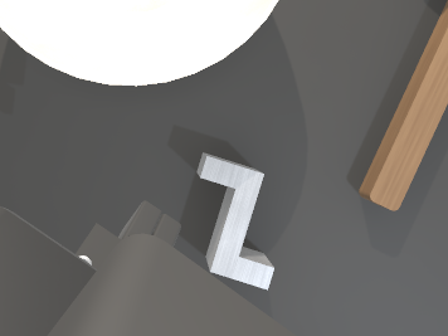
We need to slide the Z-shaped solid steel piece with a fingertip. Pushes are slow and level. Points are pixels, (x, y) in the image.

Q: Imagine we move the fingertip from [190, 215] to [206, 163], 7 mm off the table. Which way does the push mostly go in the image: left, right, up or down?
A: up

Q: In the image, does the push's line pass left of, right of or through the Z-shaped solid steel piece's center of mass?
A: Left of it

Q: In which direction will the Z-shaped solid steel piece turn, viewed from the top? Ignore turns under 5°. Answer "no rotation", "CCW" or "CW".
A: CW
